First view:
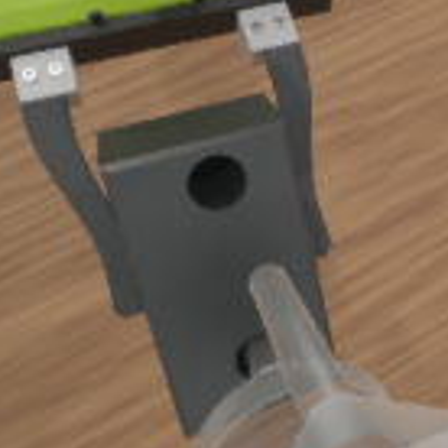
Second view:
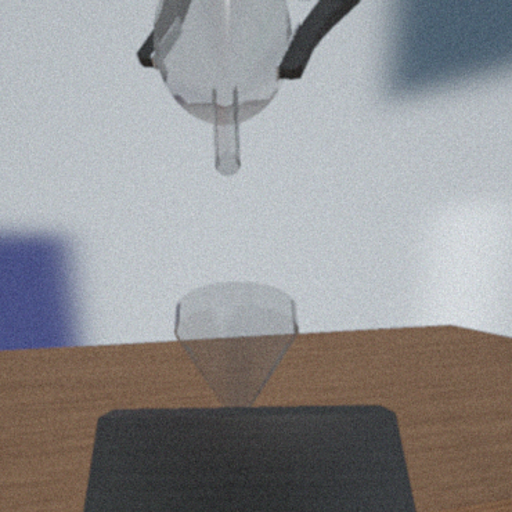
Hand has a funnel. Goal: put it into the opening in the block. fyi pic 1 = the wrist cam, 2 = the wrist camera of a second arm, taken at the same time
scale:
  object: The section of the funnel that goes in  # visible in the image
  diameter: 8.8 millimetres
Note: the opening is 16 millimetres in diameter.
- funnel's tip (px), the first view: x=267, y=280
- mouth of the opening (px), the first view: x=217, y=183
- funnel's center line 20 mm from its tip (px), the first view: x=298, y=344
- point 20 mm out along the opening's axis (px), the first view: x=230, y=211
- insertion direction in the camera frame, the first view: [-0.38, -0.31, 0.87]
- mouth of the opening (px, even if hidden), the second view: x=231, y=416
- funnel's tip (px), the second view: x=227, y=164
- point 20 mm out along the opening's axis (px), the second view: x=230, y=327
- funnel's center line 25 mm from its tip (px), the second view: x=225, y=115
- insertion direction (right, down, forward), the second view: [0.01, 0.92, -0.40]
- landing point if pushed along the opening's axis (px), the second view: x=228, y=412
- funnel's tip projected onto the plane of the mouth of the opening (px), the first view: x=214, y=166
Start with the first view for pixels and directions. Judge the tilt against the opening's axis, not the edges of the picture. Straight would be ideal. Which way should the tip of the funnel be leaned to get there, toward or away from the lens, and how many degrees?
Away from the lens, 6°
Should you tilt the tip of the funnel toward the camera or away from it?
away
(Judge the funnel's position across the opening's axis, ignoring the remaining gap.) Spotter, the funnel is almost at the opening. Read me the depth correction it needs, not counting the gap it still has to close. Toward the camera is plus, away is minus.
-5 mm
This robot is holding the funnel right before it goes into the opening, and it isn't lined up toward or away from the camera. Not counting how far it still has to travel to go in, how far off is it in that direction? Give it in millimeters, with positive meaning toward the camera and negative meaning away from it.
+5 mm
